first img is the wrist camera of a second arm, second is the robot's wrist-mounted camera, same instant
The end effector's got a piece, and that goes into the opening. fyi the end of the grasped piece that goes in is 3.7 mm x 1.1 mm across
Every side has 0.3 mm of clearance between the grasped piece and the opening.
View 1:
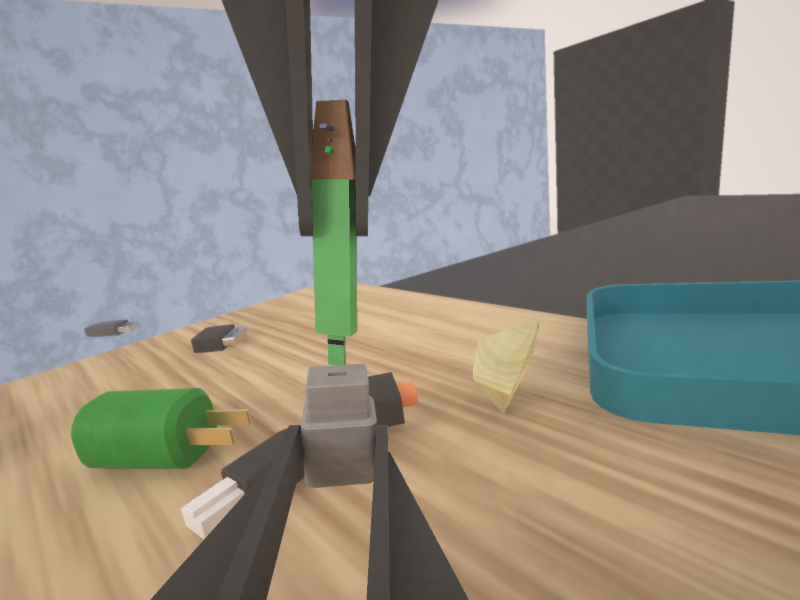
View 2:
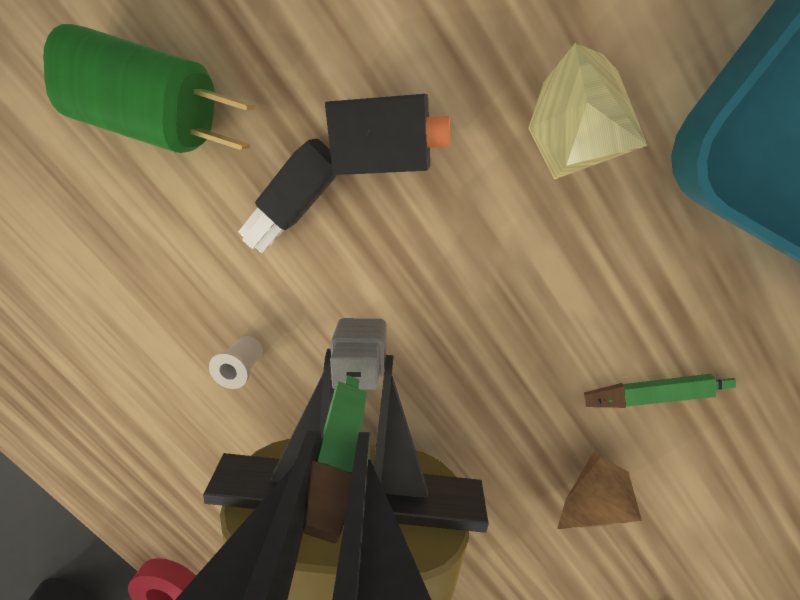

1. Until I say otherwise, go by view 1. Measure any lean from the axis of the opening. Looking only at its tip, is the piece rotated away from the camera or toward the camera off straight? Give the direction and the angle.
Toward the camera, 3°

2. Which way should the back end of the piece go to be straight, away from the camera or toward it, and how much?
Toward the camera, 3 degrees.

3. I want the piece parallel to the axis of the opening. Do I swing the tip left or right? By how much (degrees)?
2° right

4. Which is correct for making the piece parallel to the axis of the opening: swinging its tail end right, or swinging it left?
Left

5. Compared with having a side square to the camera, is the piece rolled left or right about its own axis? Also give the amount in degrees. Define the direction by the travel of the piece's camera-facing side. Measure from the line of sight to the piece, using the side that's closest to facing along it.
Can't tell exactly from this view: probably between 34° left and 6° left. I'd look again from closer, or from another side.

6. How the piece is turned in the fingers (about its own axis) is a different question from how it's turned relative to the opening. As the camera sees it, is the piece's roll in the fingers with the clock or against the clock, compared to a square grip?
with the clock

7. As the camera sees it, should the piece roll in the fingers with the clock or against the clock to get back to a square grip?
against the clock

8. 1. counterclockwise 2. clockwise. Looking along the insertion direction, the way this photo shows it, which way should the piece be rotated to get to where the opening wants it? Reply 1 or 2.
1

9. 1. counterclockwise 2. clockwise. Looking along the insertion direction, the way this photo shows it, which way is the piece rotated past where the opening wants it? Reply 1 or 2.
2
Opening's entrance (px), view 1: [337, 374]
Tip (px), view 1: [337, 364]
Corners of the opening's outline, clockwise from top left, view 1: [327, 373], [346, 372], [347, 375], [327, 376]
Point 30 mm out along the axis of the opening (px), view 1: [330, 237]
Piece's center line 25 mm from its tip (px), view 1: [335, 249]
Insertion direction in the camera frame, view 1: [0.01, 0.96, 0.28]
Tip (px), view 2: [353, 378]
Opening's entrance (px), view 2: [353, 374]
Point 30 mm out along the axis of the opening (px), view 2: [337, 445]
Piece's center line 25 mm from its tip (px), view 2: [342, 432]
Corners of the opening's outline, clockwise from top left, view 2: [346, 371], [361, 372], [361, 376], [346, 376]
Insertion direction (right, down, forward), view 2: [0.04, -0.39, 0.92]
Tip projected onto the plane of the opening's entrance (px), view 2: [354, 374]
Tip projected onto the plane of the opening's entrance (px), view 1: [337, 374]

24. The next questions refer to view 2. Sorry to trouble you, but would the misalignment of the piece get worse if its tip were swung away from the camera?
Yes

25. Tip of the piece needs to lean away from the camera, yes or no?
No
